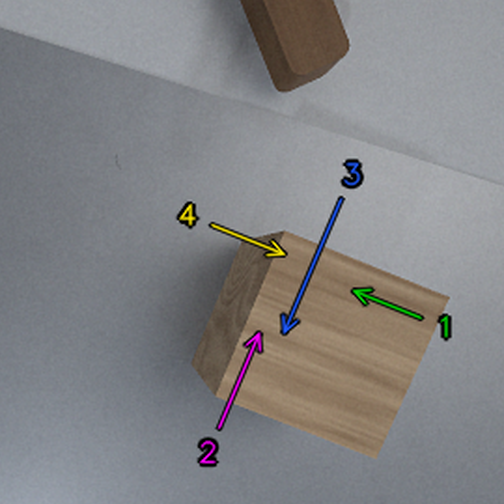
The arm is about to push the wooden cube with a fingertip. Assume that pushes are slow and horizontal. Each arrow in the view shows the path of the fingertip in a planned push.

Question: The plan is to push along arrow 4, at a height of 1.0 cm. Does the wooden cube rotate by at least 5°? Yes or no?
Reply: Yes
